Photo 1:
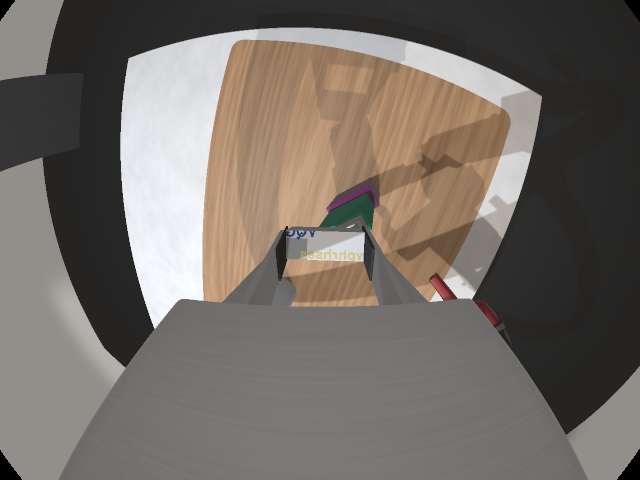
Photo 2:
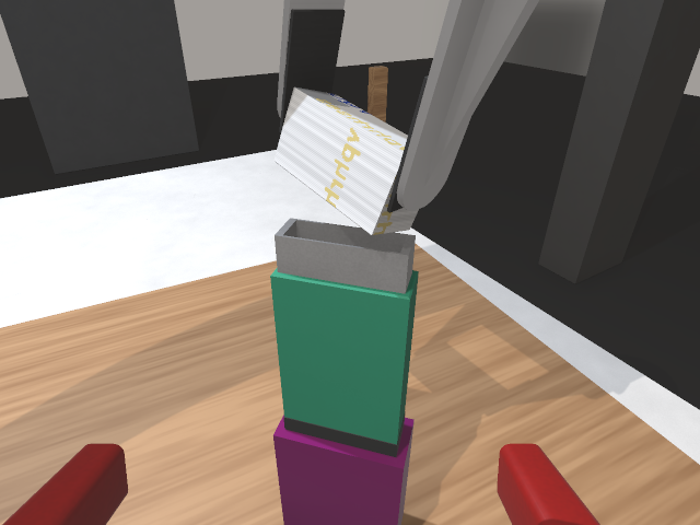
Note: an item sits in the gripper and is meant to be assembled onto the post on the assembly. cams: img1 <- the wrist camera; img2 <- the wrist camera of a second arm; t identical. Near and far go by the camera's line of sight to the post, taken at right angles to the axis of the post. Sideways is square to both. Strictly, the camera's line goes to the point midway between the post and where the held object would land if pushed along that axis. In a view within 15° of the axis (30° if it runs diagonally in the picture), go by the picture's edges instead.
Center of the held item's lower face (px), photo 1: [325, 239]
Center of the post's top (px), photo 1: [338, 239]
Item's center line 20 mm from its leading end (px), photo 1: [324, 244]
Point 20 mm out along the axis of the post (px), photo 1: [332, 251]
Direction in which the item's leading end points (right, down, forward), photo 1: [0.05, -0.13, 0.99]
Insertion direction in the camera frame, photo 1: [0.24, -0.38, 0.89]
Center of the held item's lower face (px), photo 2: [338, 194]
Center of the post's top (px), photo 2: [345, 235]
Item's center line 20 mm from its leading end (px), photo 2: [359, 134]
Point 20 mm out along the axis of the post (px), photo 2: [345, 174]
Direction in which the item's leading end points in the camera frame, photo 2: [-0.32, 0.83, 0.46]
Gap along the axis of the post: 10.4 mm
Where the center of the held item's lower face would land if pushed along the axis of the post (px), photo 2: [338, 224]
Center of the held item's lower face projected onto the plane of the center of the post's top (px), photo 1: [328, 234]

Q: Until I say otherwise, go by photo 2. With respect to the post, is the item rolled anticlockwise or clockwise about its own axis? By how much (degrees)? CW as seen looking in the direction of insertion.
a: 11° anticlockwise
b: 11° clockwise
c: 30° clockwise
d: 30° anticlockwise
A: c

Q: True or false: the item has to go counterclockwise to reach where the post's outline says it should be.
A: True.

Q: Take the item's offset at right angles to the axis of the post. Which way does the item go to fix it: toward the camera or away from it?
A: Toward the camera, 7.8 mm.

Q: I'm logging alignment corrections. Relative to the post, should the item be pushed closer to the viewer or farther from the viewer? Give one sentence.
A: It should be pushed closer to the viewer.

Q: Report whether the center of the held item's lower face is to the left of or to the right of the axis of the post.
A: Left

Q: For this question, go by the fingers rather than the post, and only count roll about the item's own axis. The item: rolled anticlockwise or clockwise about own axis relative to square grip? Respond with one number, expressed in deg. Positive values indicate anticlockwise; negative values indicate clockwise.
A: -2

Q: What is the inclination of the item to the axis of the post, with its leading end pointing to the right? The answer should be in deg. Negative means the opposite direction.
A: -19

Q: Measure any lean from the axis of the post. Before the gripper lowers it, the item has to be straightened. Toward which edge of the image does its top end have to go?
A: Left

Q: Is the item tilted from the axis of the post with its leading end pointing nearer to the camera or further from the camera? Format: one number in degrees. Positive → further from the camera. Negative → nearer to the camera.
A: -2

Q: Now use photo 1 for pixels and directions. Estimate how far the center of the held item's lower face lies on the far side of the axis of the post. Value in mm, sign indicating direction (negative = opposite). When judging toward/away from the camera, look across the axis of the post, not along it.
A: -0.6
